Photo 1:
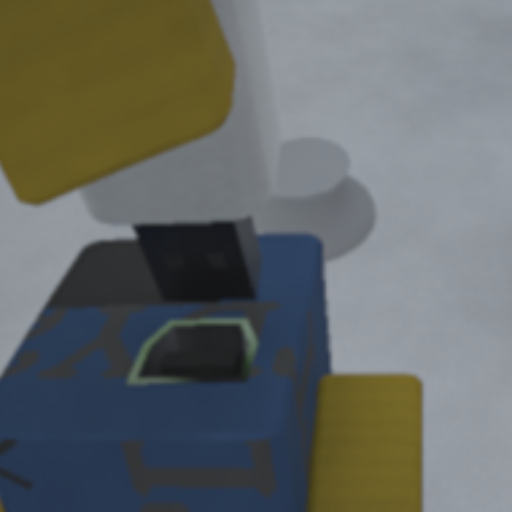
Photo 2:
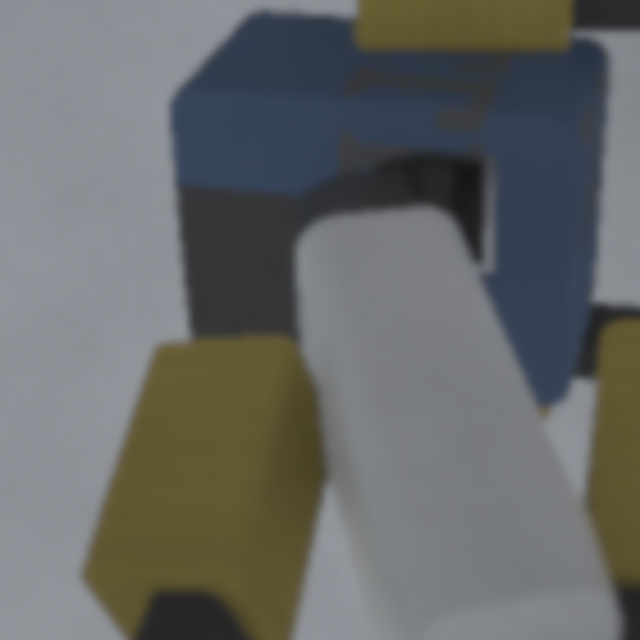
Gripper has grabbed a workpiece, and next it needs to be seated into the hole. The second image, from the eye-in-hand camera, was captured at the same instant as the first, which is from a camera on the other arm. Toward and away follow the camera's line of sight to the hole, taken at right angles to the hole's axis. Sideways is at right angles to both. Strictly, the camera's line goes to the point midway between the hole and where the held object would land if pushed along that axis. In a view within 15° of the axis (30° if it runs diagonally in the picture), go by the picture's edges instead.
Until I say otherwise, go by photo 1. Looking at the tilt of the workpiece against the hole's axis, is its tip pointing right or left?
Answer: Right
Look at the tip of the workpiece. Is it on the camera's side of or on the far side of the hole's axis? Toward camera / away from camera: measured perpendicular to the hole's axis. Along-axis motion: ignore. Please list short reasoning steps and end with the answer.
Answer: Photo 1: tip at (216,267), hole at (197,350)
Photo 2: tip at (351,219), hole at (435,209)
Let g be the gap along the axis, d the offset away from photo 1's camera, and s the offset to the right in photo 1
s ≈ 2.7 mm
In photo 1 it looks 6.6 mm out along the axis: 0.84 g + 0.54 d - 0.01 s = 6.6
In photo 2 it looks -5.3 mm across the axis (right is positive): -0.78 d - 0.63 s = -5.3
Solving: g = 4.9 mm, d = 4.6 mm
Answer: Far side
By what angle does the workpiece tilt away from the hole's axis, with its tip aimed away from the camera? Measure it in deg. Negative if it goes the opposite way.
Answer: +23
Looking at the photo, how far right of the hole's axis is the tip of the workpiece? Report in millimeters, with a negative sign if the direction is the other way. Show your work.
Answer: Tip at (216,267), hole at (197,350)
Gap along the axis ≈ 4.9 mm
Pushed straight in, it lands at (223,316)
Its miss has a component of 30.8 px right
Scale that way ≈ 11.59 px/mm
Offset = 30.8 / 11.59 = 2.7 mm
Answer: +2.7
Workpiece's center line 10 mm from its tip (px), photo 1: (191,188)
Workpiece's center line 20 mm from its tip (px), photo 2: (399,367)
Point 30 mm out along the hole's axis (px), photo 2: (330,441)
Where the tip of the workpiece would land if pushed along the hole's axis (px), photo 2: (368,189)
